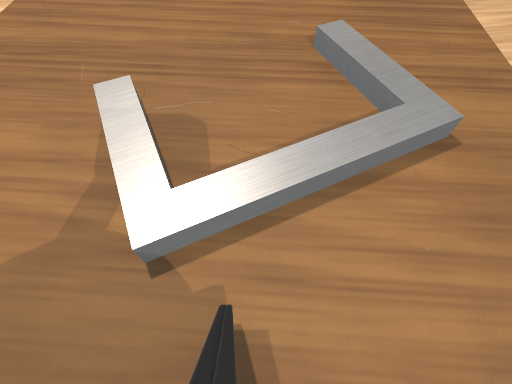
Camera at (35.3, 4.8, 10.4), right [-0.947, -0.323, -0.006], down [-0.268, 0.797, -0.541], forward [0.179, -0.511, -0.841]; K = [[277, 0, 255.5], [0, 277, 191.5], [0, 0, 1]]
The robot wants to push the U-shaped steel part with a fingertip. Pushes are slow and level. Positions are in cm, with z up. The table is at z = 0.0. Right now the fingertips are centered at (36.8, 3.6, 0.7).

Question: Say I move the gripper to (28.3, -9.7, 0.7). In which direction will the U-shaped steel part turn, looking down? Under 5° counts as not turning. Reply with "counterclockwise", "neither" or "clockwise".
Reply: neither

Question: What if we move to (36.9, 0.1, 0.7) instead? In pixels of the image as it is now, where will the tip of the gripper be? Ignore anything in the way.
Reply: (257, 220)
